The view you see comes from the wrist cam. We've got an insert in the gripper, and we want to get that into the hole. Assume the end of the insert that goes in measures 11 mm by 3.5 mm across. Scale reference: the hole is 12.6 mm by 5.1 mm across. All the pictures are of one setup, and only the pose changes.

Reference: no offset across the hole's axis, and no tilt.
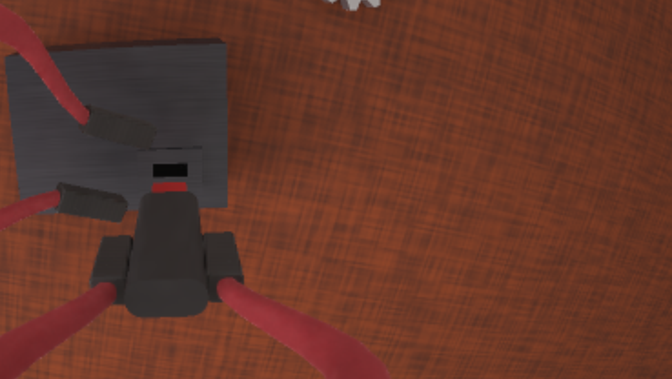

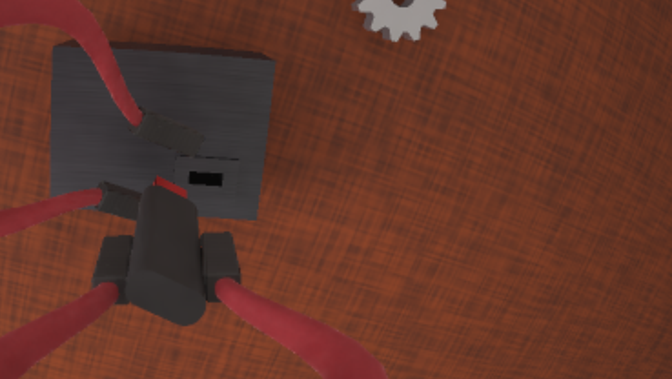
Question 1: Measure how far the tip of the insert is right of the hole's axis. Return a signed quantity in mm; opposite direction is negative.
-12.9
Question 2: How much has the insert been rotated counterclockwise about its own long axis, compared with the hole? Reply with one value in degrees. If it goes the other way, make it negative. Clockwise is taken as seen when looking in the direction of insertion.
-24
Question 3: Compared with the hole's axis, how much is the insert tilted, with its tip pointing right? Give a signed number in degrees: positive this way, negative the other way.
0
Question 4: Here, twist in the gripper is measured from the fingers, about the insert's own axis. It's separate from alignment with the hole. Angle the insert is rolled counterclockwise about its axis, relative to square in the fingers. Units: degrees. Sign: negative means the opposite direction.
-30
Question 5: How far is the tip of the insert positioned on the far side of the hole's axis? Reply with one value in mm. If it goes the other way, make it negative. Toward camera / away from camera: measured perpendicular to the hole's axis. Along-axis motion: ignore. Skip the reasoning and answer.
-4.4
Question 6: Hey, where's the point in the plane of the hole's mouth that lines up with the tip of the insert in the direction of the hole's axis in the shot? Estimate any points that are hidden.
(170, 169)

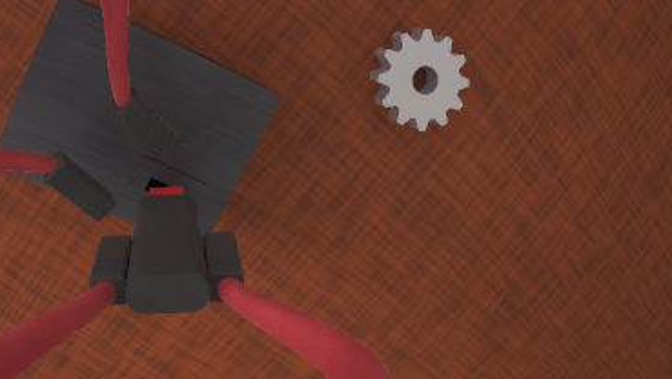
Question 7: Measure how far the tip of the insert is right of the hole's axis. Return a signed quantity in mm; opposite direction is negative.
0.6
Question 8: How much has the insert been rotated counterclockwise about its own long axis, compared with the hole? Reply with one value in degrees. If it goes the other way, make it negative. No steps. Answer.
28
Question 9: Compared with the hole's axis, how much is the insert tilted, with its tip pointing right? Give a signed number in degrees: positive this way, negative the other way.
0
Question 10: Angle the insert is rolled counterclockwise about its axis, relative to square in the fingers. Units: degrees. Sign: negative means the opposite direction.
0
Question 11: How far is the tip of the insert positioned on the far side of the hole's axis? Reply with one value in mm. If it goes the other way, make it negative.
0.2
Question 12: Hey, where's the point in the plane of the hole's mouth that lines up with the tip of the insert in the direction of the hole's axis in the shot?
(166, 191)

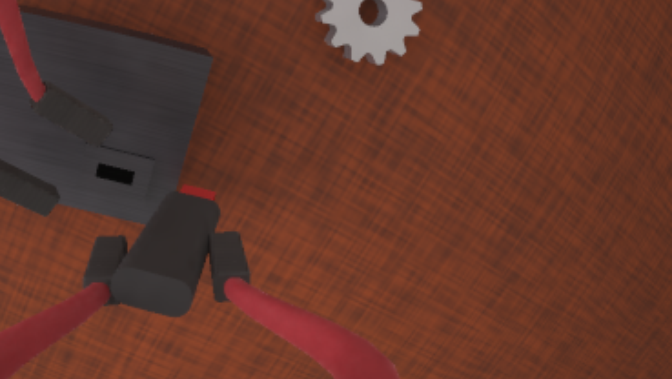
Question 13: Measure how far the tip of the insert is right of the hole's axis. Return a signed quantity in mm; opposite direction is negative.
28.5
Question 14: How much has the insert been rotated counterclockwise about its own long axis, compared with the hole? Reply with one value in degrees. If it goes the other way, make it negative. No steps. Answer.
4
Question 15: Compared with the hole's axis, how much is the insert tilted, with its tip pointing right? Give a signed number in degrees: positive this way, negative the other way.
11
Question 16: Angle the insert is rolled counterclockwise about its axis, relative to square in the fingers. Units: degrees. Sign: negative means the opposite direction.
-13
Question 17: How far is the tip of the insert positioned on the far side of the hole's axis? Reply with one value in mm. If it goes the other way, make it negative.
3.9
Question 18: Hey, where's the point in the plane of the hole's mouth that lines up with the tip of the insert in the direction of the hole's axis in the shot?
(199, 191)

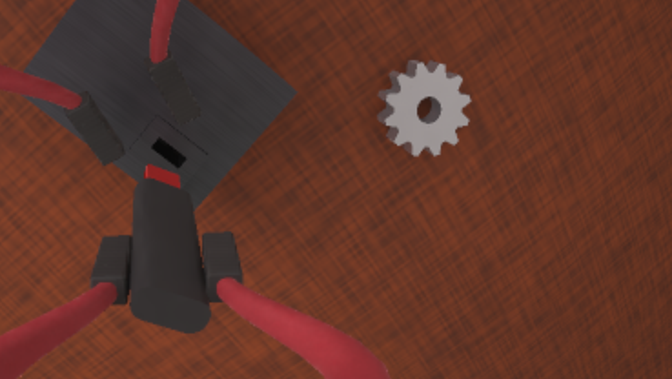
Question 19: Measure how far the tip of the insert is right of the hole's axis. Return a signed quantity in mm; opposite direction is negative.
-2.1
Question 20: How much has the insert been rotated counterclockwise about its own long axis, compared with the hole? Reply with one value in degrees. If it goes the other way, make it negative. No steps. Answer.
16
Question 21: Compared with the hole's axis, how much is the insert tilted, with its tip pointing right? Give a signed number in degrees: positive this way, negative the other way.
-3
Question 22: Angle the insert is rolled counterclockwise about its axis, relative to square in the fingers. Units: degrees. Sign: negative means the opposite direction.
-25
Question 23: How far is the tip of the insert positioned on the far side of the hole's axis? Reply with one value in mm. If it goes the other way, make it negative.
3.6
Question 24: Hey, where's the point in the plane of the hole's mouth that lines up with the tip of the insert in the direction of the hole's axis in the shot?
(162, 162)

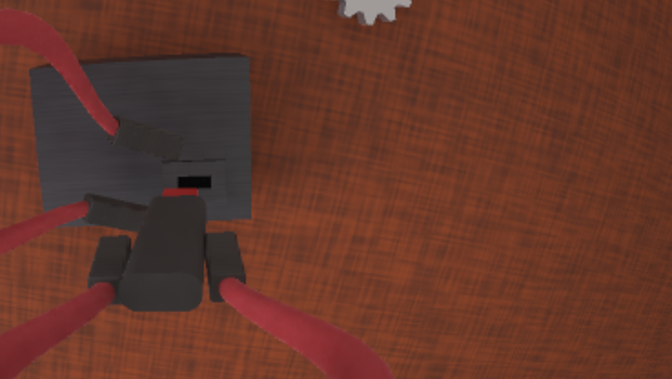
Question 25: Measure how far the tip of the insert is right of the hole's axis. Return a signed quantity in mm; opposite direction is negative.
-5.0
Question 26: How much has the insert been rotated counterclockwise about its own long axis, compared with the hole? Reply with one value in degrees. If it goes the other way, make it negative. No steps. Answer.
0
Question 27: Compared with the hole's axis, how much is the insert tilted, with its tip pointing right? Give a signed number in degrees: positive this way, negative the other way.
4
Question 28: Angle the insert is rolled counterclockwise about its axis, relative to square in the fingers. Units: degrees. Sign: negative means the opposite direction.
0
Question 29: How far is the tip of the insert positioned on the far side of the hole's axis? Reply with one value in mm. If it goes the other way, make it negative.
-2.2
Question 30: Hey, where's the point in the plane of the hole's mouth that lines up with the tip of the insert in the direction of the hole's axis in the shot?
(180, 177)

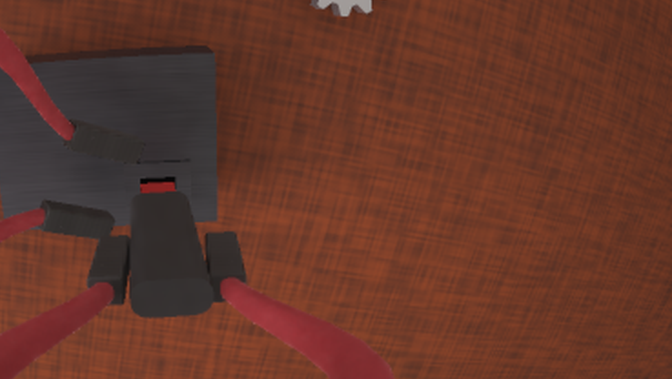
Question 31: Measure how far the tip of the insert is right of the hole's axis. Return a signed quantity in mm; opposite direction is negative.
-0.2
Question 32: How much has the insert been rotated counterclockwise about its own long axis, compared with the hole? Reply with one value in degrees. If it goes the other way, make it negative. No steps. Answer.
0
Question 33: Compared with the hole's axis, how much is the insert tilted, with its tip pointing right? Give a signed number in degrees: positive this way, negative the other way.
-2
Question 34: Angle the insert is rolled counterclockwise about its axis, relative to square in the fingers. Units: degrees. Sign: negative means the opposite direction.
0
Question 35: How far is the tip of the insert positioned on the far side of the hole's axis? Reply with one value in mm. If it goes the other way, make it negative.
-2.6
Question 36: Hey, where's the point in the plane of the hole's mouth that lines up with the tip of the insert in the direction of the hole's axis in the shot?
(157, 177)

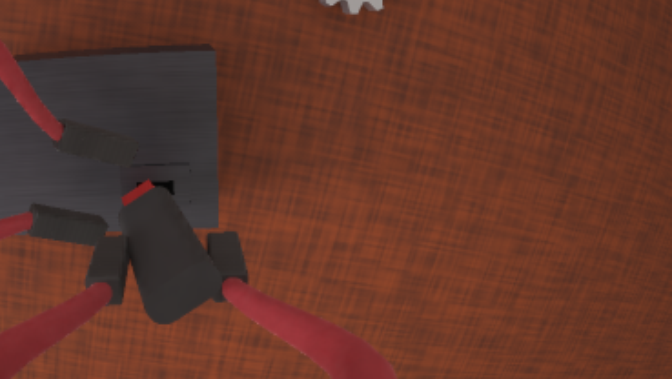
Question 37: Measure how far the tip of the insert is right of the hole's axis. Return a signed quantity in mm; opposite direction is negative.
-5.7
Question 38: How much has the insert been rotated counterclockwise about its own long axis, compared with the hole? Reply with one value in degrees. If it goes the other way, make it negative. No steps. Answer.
30
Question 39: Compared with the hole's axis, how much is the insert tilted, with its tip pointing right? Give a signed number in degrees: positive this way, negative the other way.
-11
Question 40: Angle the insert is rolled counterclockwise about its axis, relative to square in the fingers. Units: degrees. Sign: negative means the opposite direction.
30
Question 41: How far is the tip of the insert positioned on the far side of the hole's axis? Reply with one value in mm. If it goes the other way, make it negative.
1.4
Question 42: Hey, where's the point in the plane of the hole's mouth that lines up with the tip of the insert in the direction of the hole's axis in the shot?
(138, 189)
